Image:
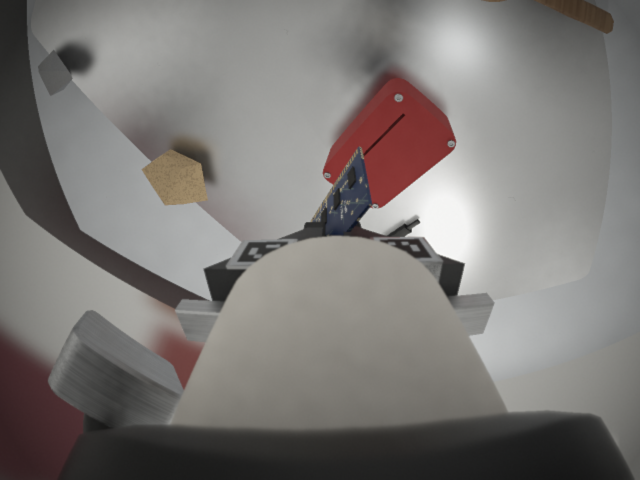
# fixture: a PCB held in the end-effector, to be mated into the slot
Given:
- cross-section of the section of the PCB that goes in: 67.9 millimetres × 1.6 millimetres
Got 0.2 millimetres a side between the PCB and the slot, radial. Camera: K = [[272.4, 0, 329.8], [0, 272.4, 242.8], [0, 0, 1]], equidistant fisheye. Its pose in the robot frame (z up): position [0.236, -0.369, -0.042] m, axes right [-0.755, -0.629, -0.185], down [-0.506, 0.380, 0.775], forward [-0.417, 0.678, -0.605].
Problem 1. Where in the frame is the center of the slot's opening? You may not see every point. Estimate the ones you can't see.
x=369, y=149
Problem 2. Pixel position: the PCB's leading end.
x=327, y=195
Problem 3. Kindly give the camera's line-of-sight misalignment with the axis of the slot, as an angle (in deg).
32°
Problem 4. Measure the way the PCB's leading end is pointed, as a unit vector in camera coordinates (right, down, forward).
[-0.01, -0.78, 0.62]
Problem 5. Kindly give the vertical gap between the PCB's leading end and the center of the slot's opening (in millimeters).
50 mm
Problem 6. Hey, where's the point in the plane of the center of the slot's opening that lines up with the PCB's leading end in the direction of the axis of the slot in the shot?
x=342, y=147
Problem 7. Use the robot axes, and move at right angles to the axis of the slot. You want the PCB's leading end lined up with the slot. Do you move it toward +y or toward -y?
-y
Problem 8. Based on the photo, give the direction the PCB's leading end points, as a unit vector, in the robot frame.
[0.15, 0.13, -0.98]
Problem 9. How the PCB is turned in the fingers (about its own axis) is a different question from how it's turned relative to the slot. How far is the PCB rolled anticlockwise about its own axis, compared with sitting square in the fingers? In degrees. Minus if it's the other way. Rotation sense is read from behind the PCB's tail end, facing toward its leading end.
-27
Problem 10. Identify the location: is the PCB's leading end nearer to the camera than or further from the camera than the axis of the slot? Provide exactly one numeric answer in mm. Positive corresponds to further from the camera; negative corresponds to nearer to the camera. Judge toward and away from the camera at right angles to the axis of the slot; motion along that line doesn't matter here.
3
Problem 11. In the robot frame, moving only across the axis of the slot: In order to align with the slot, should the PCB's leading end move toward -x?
yes
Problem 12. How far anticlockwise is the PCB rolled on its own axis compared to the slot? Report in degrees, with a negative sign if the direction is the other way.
7
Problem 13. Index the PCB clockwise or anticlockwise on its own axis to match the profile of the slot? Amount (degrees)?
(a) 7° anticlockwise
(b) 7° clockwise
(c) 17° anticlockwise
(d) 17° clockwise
b
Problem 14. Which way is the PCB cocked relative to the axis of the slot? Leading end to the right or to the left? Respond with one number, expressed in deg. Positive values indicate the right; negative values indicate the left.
-11
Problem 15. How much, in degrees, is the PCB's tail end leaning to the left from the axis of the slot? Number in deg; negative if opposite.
-11
